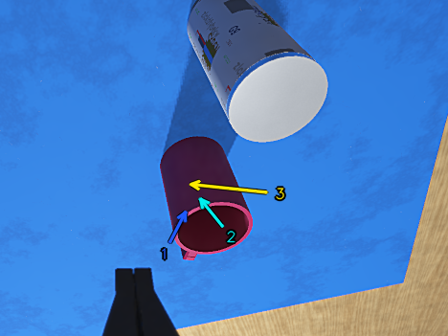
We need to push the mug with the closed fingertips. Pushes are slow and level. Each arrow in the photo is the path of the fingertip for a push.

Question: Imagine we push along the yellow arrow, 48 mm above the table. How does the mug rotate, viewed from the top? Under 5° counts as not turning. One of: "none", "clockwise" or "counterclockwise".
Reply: counterclockwise
